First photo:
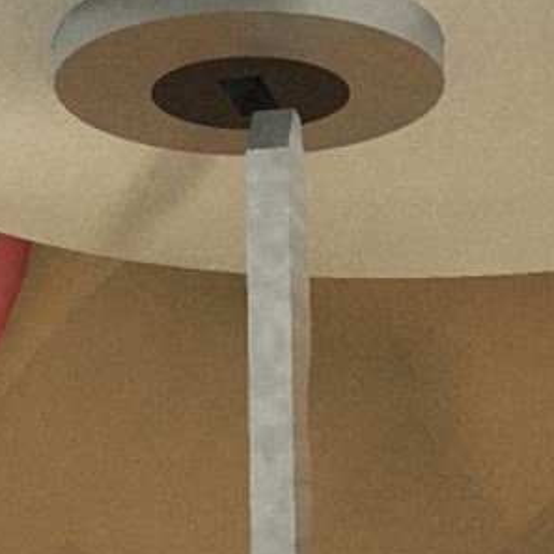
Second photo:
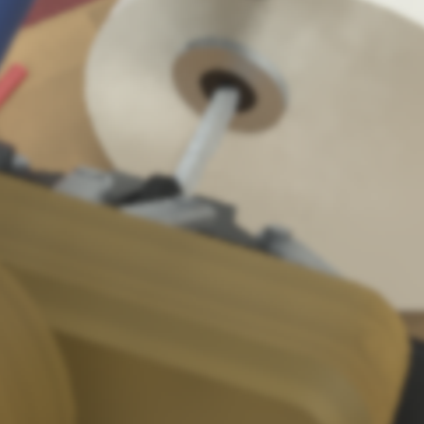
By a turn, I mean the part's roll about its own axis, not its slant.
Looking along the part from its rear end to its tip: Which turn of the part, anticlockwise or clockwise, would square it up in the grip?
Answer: Clockwise
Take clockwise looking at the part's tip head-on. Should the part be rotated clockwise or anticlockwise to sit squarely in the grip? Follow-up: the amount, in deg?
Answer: 12° anticlockwise
